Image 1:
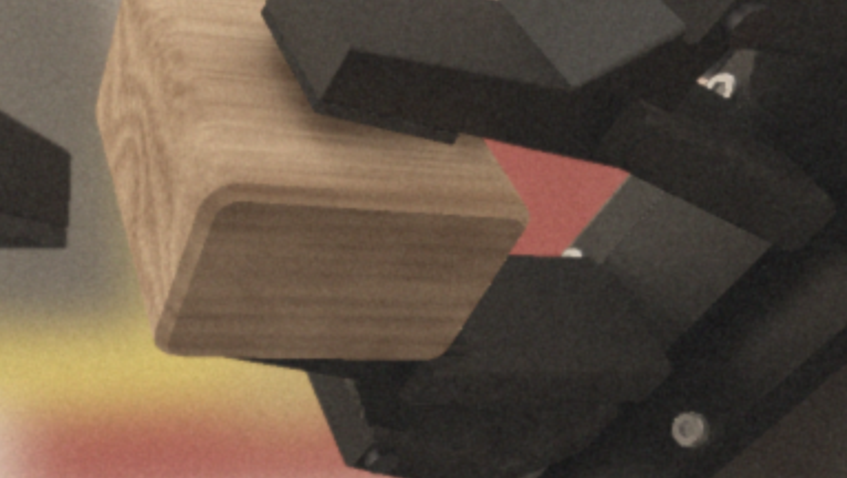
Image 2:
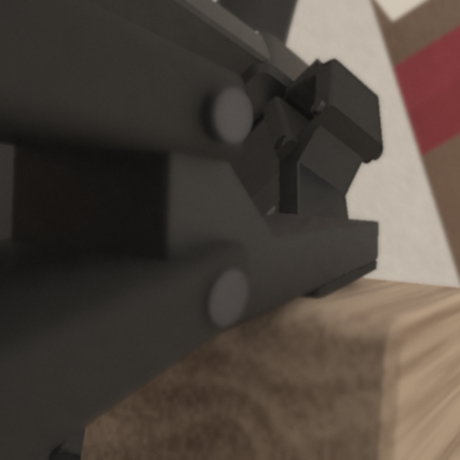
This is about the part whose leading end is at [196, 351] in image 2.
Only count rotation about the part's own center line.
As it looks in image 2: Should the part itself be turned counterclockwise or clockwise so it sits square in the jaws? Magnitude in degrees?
9° counterclockwise
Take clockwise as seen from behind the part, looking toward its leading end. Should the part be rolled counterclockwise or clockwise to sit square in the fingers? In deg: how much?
9° counterclockwise
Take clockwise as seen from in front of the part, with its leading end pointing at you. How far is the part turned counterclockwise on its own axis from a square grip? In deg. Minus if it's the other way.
9
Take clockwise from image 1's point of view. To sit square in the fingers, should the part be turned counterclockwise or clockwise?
clockwise
